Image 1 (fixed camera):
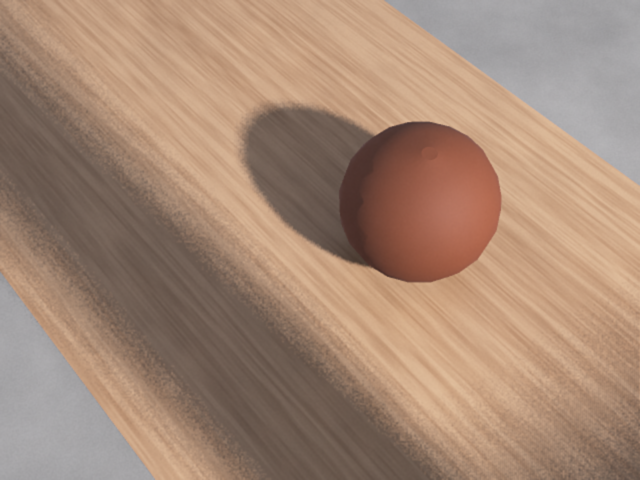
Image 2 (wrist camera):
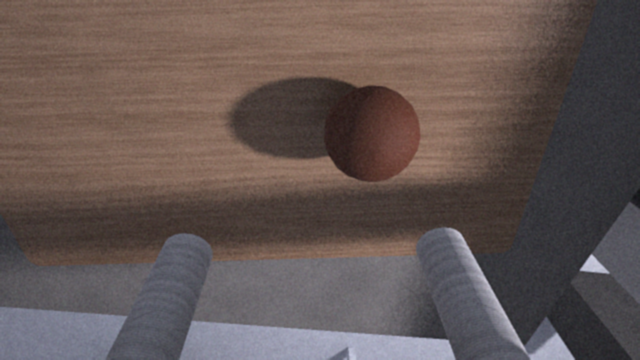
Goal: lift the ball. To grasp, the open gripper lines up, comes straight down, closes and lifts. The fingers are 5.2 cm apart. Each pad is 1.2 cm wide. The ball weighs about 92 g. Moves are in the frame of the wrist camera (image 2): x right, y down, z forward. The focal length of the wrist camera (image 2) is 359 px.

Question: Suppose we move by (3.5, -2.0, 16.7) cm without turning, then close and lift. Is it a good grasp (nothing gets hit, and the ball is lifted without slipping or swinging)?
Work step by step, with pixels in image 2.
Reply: Open fingertips: (330, 177) and (402, 175)
Their height above the table: 4.2 cm
Way in: clear.
The fingers overlap it by 1.5 cm from their tips.
They meet a corner or a slope.
That's too steep for friction to hold.
Answer: No
